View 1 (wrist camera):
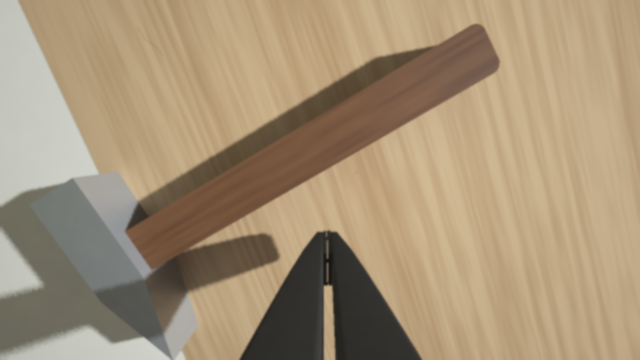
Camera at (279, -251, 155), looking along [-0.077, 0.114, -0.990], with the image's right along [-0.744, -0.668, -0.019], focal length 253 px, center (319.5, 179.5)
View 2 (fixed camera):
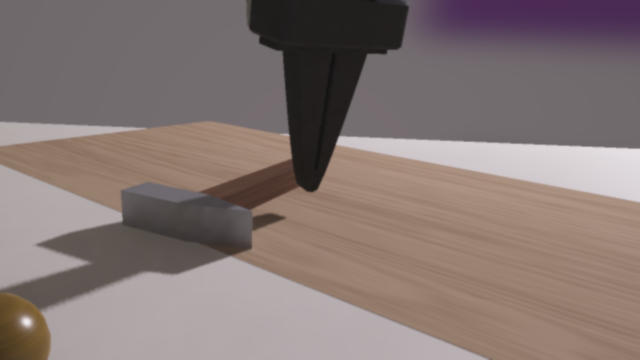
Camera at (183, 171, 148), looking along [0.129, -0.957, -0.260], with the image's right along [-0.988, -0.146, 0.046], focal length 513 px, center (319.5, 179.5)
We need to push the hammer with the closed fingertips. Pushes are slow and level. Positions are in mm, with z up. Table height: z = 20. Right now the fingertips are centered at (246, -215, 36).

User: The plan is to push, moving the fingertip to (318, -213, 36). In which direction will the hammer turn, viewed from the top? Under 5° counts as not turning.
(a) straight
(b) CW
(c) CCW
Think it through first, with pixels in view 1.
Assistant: The push goes from (327, 245) to (210, 149).
In view 1, it goes mostly left.
The center of mass is at (143, 241). Projected to the push's height, it's at (138, 244).
The push's line passes above the center of mass.
Pushing left, above the center of mass, turns it counterclockwise.
Answer: c

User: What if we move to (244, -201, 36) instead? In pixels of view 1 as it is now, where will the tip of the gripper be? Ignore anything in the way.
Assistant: (310, 265)

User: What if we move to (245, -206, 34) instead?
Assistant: (315, 258)

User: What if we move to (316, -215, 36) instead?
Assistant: (215, 148)

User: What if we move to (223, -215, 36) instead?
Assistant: (360, 273)

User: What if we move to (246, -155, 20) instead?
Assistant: (257, 307)
